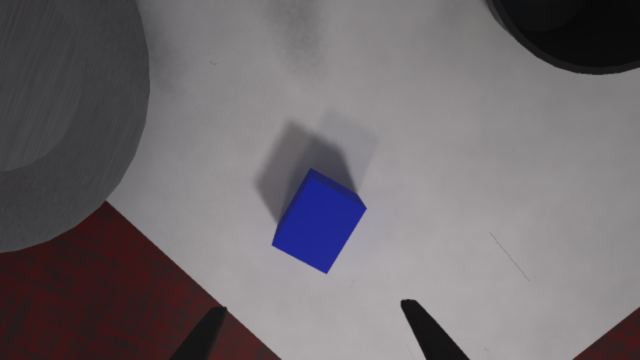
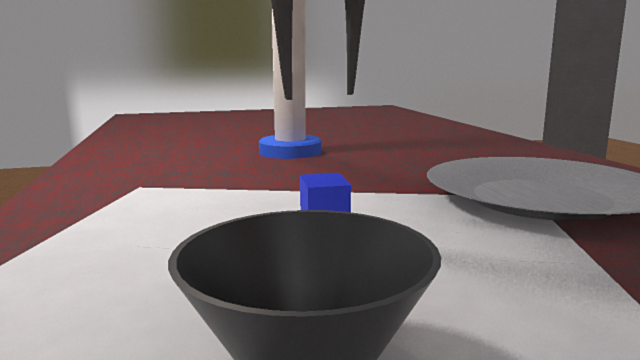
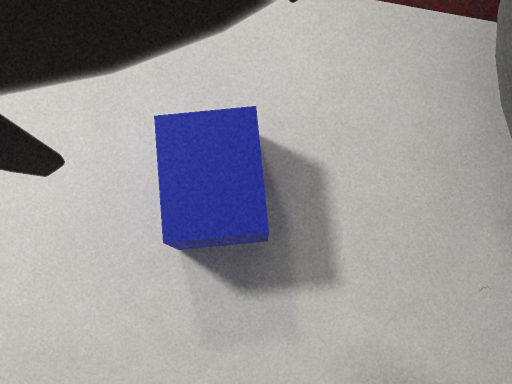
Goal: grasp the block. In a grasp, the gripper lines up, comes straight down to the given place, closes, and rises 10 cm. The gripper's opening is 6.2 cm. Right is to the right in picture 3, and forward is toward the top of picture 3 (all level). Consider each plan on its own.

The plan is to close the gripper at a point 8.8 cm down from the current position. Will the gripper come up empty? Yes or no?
No

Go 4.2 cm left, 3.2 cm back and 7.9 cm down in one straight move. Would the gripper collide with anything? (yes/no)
yes

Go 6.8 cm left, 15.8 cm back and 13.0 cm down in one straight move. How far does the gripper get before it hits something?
About 17.4 cm

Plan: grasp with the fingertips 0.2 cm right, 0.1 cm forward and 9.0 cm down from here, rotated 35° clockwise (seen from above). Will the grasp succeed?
Yes

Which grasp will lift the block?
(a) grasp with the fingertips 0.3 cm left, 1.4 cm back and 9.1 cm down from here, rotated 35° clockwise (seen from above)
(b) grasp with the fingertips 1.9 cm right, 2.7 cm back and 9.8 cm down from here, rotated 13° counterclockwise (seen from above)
(a)

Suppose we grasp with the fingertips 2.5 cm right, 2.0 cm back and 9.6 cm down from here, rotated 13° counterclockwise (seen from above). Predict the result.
A finger catches its edge, and pushes it aside.

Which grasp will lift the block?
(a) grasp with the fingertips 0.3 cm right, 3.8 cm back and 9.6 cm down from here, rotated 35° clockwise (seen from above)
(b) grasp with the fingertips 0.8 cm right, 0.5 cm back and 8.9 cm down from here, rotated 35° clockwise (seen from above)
(b)

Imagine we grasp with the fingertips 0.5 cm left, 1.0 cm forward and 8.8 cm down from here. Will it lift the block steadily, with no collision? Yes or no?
No

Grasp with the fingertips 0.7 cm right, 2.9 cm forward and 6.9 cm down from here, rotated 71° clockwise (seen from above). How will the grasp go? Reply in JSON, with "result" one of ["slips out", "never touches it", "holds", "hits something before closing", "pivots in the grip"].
{"result": "never touches it"}
